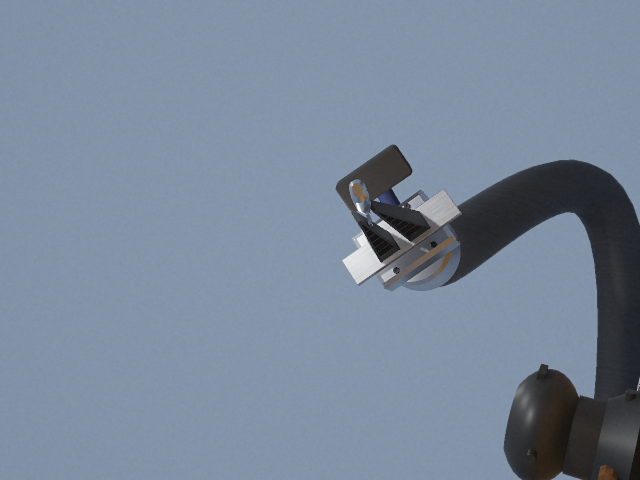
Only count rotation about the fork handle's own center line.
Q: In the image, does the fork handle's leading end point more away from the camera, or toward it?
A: toward

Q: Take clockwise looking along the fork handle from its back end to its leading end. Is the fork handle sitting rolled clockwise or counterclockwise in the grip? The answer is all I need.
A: counterclockwise

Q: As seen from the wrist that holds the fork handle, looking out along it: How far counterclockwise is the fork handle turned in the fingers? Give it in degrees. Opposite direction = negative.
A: 21
